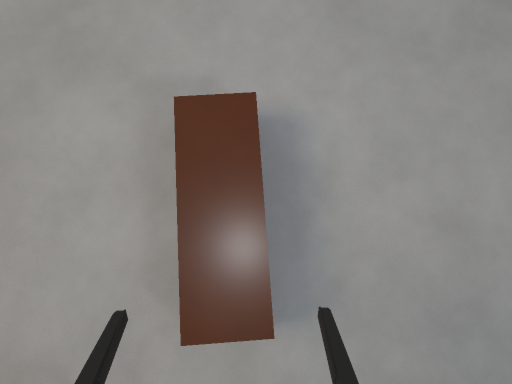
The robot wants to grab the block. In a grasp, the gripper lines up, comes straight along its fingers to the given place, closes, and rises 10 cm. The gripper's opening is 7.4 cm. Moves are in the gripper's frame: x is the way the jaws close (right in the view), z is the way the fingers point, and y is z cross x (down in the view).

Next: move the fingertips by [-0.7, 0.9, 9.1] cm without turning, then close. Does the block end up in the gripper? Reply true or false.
true

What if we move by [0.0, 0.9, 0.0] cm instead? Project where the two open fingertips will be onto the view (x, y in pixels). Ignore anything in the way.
[131, 330] and [315, 327]

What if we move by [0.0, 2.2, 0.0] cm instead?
[136, 351] and [313, 348]
